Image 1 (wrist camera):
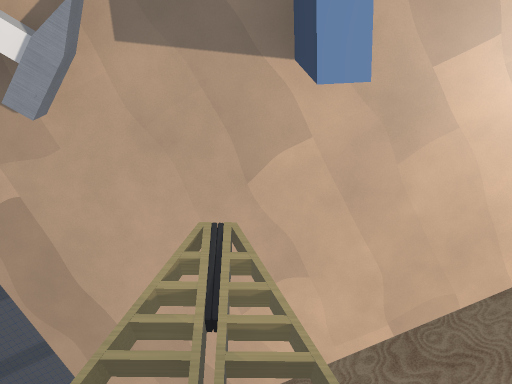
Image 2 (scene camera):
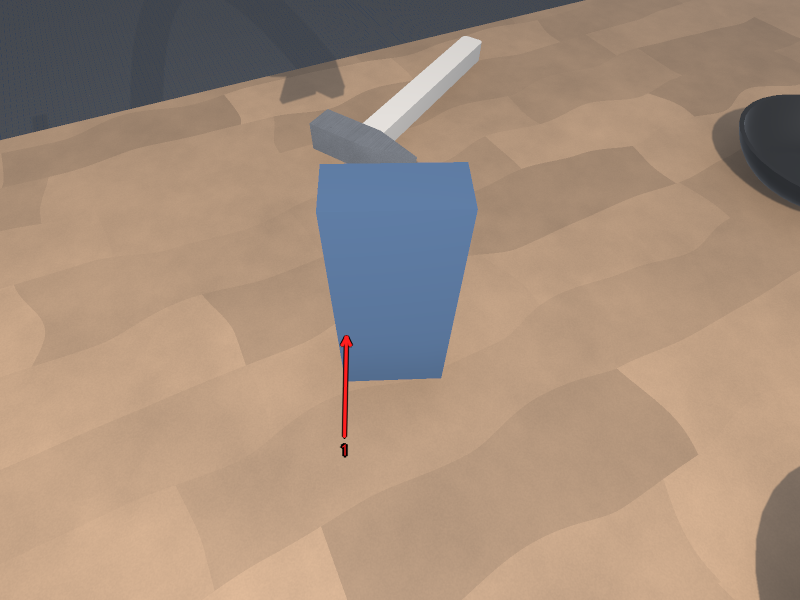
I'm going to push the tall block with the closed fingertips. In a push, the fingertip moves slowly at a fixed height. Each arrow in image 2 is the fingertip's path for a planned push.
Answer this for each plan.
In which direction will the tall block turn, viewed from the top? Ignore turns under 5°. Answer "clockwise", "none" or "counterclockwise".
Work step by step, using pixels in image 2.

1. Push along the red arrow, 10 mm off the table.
Center of mass: (393, 294)
Path: (344, 436) to (346, 337)
Looking along the push, its line passes 23 mm left of the center of mass.
Pushing on the left turns it clockwise.
Answer: clockwise
